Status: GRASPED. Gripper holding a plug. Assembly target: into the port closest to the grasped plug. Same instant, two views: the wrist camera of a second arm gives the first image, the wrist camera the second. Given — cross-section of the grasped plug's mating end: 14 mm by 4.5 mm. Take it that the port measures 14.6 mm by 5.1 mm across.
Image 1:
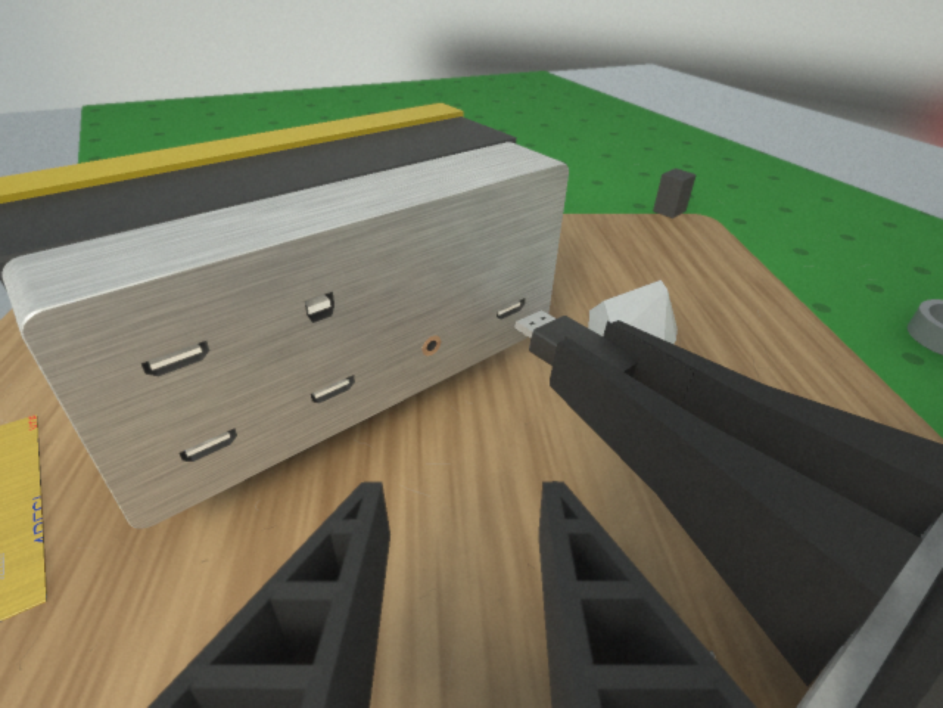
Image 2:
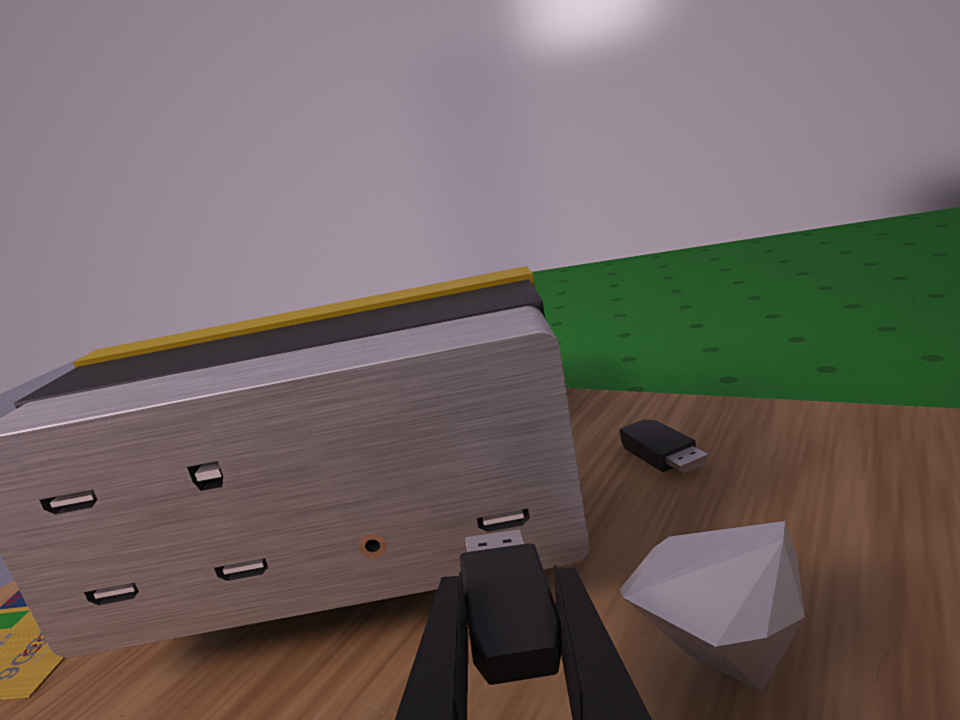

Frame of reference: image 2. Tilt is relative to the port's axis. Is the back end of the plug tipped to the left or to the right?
right
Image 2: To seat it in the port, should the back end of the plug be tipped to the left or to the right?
left
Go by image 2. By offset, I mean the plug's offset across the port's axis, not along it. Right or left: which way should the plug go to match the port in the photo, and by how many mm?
Right, 3.5 mm
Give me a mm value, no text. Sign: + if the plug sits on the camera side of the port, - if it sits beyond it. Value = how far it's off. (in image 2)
2.6
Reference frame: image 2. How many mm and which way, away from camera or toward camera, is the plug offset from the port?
2.6 mm toward the camera.
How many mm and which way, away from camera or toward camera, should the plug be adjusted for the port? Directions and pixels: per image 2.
2.6 mm away from the camera.
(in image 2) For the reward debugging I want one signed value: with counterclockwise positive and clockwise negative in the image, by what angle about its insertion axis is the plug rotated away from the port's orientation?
-6°
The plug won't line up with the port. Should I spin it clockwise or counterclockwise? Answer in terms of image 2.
Spin it 6° counterclockwise.
